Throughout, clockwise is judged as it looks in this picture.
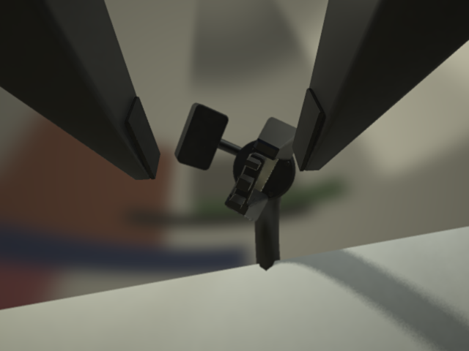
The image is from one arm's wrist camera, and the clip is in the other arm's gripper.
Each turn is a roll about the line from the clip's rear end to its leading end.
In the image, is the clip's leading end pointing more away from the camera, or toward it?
toward

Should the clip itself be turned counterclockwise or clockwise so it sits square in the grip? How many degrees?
4 degrees clockwise

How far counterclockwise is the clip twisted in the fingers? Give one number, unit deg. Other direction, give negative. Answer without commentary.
4
